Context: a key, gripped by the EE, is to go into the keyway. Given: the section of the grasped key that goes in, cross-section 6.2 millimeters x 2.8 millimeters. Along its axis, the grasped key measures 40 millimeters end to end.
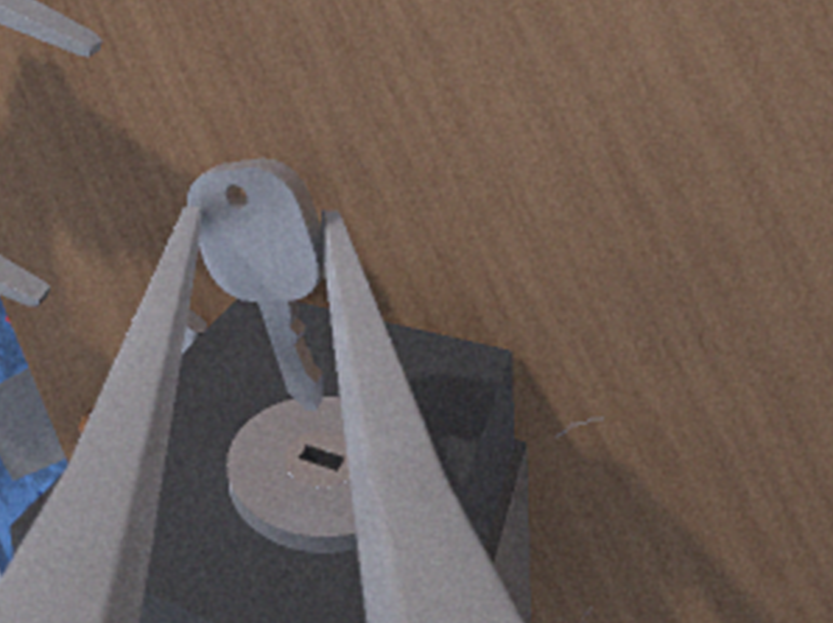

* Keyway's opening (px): (321, 458)
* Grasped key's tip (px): (314, 404)
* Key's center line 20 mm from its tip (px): (274, 284)
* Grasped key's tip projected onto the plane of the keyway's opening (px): (318, 465)
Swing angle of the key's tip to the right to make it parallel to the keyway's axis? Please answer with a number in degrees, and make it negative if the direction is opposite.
-15
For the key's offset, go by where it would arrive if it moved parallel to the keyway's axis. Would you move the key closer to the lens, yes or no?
No
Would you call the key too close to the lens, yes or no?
Yes
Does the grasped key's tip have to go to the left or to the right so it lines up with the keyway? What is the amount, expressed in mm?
1 mm right
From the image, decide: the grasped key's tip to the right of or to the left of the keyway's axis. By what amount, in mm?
1 mm left
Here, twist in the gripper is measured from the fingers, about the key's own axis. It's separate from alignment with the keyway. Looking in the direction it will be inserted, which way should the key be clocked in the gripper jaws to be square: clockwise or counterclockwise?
Counterclockwise
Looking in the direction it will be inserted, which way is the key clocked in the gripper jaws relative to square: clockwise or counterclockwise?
Clockwise
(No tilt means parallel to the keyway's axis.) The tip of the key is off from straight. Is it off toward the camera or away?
toward
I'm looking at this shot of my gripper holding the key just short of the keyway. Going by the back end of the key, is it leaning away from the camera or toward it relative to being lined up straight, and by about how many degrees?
Away from the camera, 5°
